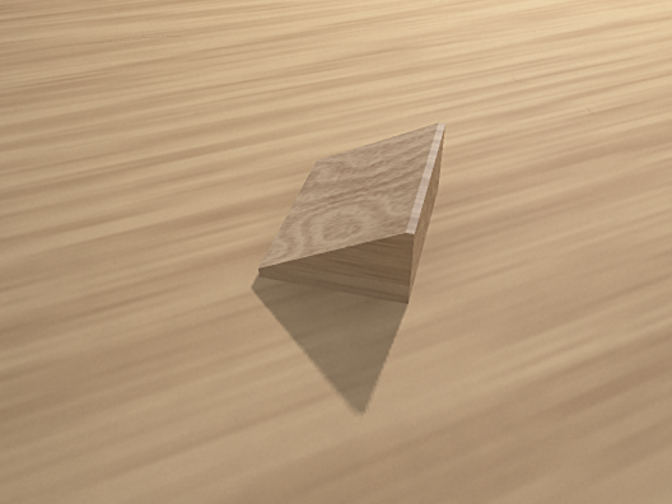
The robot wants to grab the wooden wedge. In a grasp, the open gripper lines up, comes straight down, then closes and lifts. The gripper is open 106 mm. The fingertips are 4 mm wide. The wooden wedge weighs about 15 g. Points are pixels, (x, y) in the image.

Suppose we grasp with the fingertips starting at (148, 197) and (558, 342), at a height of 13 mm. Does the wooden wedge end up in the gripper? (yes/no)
no
